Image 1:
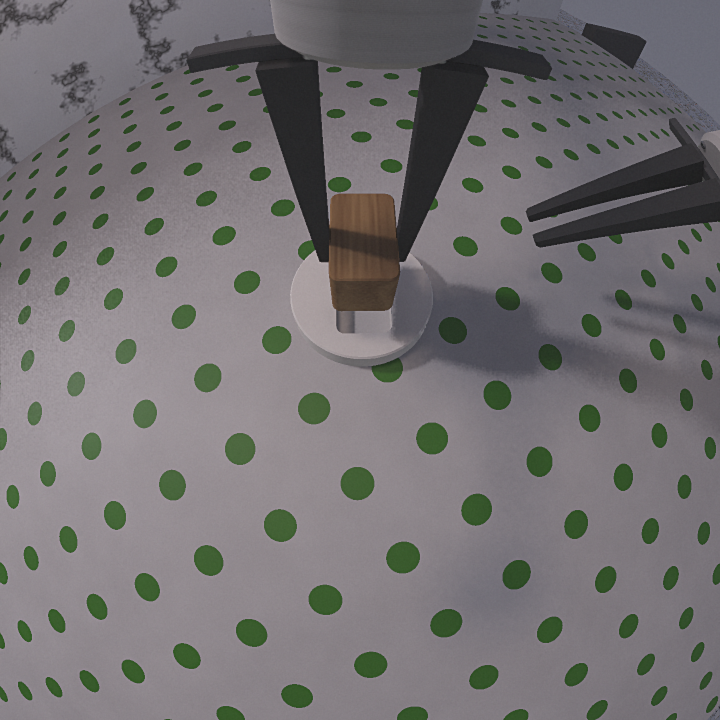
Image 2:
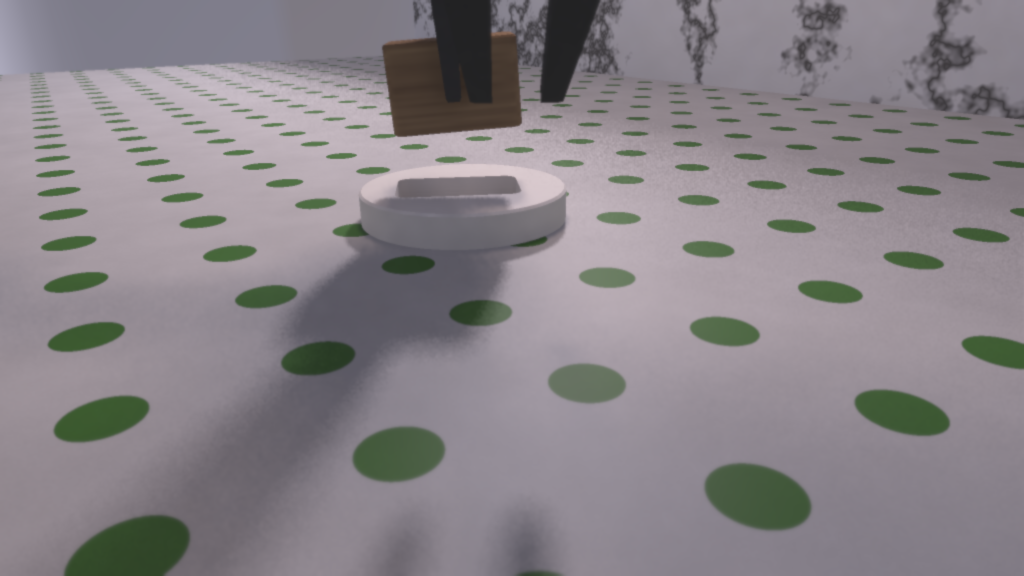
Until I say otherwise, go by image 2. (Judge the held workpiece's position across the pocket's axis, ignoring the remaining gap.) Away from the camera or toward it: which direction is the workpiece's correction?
Toward the camera.

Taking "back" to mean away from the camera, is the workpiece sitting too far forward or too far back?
too far back

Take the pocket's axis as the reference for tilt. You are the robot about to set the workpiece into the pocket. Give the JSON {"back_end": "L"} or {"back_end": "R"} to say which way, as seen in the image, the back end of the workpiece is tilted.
{"back_end": "L"}

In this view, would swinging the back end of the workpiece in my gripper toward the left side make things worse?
Yes

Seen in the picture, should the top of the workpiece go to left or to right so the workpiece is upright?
right

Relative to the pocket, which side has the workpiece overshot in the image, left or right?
Right

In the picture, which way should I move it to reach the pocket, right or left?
left
